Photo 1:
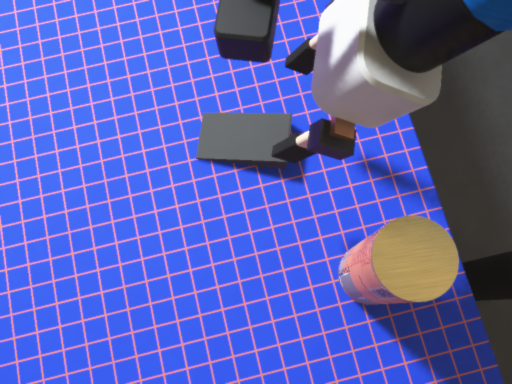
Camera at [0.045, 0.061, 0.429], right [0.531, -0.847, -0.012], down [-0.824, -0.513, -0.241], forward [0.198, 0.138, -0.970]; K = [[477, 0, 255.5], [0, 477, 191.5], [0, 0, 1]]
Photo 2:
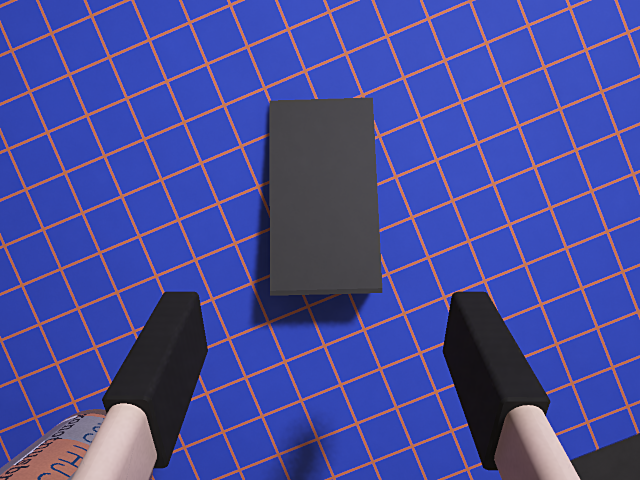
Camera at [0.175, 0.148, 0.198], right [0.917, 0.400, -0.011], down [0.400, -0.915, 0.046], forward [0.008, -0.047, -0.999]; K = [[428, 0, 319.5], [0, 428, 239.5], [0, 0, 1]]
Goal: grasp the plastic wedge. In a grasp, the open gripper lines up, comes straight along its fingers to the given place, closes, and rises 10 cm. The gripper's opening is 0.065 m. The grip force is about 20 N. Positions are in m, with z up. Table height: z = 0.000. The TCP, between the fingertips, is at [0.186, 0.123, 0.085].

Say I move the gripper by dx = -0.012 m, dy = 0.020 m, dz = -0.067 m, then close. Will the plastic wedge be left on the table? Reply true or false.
false
